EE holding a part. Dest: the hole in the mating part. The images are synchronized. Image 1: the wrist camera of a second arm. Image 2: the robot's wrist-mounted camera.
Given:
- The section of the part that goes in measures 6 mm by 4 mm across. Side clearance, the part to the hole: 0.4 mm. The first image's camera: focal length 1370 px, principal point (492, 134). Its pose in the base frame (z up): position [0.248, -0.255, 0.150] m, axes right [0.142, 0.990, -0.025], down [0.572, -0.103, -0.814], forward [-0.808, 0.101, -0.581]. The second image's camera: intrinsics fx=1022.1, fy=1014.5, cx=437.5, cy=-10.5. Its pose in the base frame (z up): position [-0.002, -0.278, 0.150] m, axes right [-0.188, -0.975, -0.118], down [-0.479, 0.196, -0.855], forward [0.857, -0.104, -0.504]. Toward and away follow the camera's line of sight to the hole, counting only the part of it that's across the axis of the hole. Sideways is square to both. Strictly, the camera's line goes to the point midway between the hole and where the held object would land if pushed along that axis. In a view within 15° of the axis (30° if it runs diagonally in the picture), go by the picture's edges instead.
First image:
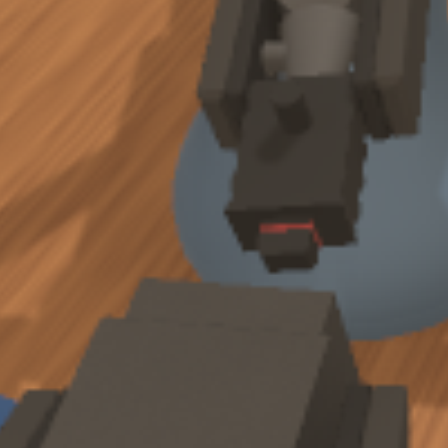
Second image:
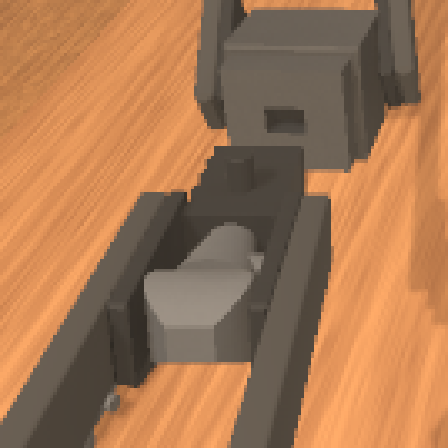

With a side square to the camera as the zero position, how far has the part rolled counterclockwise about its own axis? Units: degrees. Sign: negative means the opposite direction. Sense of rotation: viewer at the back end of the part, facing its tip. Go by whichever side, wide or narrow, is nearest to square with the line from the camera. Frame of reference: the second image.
+22
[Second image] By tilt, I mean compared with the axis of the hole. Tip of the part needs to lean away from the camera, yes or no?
No
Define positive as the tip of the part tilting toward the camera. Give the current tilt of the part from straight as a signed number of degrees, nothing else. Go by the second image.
-8
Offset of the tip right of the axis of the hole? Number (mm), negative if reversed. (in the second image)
+0.2
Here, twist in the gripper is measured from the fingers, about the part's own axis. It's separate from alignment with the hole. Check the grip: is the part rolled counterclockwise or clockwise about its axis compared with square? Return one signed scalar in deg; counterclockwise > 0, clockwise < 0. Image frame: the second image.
0
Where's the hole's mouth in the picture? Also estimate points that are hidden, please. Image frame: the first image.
(257, 339)
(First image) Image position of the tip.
(286, 262)
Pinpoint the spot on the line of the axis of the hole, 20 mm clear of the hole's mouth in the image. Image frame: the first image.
(307, 200)
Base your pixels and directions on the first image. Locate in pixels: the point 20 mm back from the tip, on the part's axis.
(307, 128)
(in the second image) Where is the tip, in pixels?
(265, 155)
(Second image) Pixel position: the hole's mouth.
(285, 120)
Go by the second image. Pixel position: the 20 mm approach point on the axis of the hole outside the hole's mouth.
(246, 184)
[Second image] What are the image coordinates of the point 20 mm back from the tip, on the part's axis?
(239, 220)
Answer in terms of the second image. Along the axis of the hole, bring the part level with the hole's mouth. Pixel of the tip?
(285, 122)
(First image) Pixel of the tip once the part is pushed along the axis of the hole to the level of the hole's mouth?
(257, 341)
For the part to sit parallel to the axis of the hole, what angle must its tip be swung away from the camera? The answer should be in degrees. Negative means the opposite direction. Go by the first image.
0
